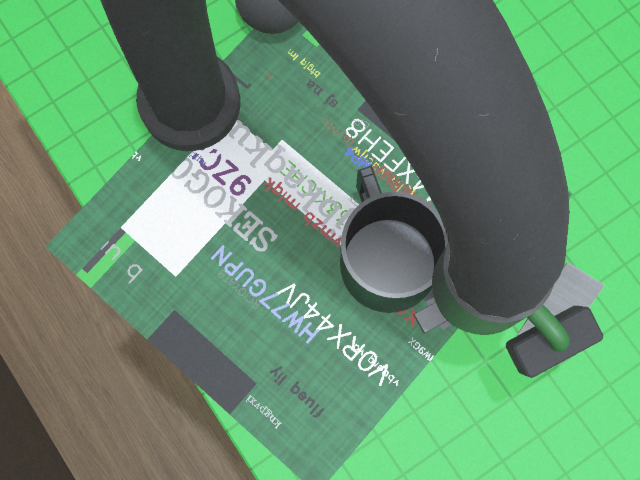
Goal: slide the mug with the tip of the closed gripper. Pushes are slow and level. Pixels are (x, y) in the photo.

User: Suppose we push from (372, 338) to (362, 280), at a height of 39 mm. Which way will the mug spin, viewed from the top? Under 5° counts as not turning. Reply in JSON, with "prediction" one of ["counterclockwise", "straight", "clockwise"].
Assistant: {"prediction": "clockwise"}
